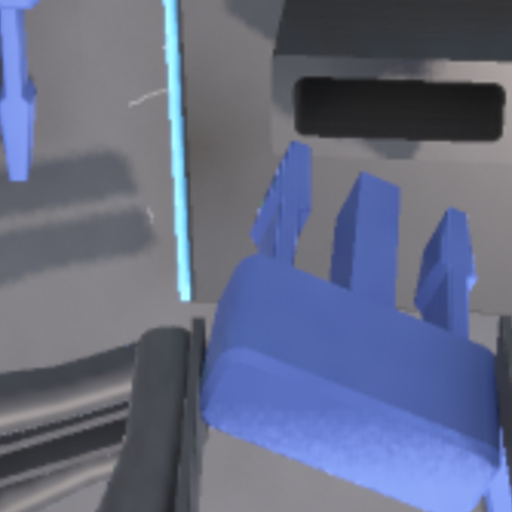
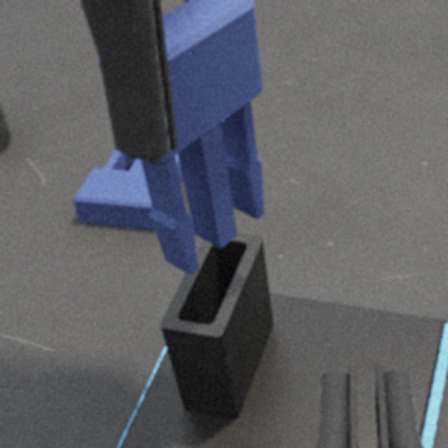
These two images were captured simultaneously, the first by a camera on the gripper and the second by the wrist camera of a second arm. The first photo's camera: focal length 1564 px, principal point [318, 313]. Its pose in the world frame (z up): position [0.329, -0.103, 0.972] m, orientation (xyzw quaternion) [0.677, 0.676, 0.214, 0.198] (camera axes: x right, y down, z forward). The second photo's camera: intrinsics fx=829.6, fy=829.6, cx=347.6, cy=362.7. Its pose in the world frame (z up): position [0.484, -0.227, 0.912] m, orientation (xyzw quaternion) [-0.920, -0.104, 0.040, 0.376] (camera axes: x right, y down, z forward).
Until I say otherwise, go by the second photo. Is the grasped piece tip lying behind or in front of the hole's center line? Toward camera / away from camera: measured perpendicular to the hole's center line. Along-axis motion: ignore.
In front
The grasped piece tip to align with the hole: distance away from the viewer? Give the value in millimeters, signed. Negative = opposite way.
5
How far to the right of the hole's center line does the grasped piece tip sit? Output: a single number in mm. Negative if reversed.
2
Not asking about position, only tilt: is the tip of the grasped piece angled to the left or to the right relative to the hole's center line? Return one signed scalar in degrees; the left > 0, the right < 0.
0
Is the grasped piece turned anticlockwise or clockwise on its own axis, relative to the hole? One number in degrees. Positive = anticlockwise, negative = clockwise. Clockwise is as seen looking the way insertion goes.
-24
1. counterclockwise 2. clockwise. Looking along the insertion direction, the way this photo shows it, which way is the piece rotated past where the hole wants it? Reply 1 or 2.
2
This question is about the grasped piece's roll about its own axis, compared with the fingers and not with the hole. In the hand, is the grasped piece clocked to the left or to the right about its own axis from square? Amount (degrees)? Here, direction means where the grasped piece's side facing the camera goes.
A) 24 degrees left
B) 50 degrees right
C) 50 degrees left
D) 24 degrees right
A
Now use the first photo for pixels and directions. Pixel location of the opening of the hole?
[398, 110]
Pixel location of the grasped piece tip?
[368, 201]
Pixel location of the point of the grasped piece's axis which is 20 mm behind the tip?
[361, 288]
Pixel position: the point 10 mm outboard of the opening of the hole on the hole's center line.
[396, 145]
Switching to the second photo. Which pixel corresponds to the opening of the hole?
[213, 279]
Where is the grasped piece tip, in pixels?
[216, 236]
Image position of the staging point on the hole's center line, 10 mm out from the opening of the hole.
[207, 248]
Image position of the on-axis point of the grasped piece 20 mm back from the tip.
[202, 159]
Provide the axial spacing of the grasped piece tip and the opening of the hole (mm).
17 mm
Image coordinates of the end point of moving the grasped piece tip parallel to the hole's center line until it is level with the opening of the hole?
[226, 292]
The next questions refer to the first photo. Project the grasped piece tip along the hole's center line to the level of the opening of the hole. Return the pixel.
[373, 137]
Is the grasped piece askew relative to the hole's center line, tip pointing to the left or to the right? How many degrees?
0 degrees
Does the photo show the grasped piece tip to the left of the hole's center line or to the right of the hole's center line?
Left
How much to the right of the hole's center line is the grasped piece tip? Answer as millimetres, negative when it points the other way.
-3
